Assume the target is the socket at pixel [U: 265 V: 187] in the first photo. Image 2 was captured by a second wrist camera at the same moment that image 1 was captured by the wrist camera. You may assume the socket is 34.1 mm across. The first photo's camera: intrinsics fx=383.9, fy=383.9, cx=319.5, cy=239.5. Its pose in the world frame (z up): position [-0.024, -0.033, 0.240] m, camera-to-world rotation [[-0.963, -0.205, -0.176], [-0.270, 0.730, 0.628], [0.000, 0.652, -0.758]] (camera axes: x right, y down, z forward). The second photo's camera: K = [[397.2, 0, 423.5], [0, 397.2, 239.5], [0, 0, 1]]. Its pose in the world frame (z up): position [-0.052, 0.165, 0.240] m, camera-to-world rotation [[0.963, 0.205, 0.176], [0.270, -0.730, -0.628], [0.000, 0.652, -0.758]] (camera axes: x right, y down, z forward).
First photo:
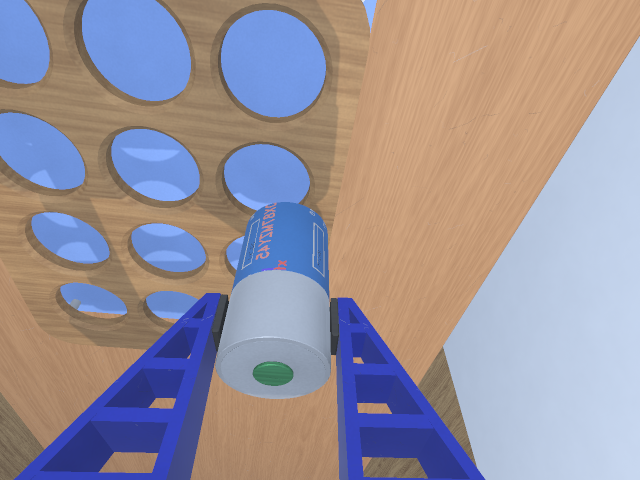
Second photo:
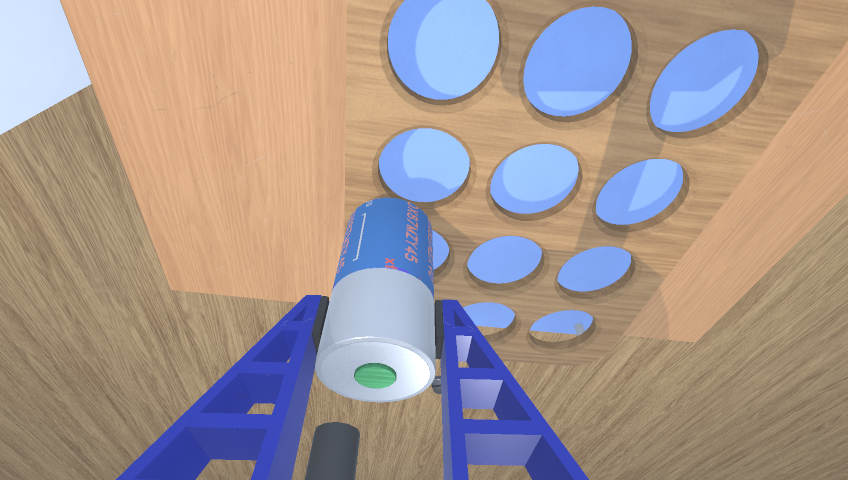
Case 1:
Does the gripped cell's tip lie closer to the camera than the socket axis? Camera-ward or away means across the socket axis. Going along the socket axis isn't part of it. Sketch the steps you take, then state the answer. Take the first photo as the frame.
The first photo: leading end at (287, 234), socket at (265, 187)
The second photo: leading end at (390, 232), socket at (410, 258)
Let g be the gap along the axis, d the offset away from the first photo's camera, and s the offset to the right in the first photo
s ≈ 11.0 mm
In the first photo it looks 16.9 mm out along the axis: 0.56 g + 0.83 d - 0.05 s = 16.9
In the second photo it looks -10.2 mm out along the axis: 0.69 g - 0.72 d - 0.1 s = -10.2
Solving: g = 5.1 mm, d = 17.6 mm
Answer: No
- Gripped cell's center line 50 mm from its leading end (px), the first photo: (276, 339)
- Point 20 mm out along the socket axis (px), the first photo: (259, 219)
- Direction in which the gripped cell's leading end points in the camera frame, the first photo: [0.00, -0.65, 0.76]
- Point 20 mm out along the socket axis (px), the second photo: (409, 293)
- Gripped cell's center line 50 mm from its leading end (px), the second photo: (379, 340)
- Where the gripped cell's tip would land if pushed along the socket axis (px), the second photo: (390, 223)
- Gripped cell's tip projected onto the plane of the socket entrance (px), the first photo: (288, 226)
